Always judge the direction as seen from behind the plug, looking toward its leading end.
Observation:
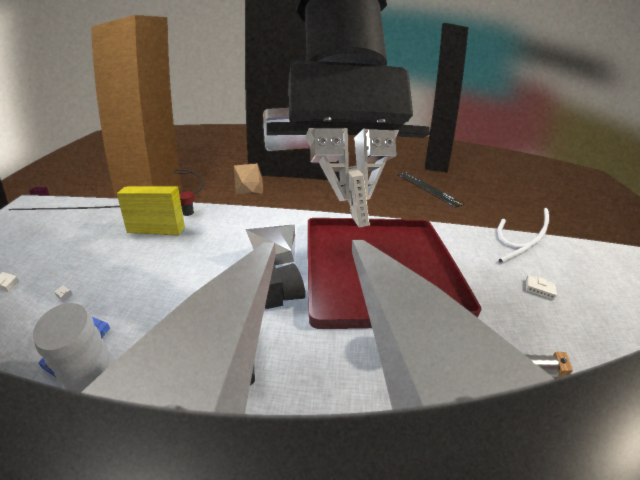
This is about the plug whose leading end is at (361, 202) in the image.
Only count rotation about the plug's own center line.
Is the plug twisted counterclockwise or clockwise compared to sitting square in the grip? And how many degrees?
11° clockwise
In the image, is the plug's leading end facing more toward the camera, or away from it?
toward
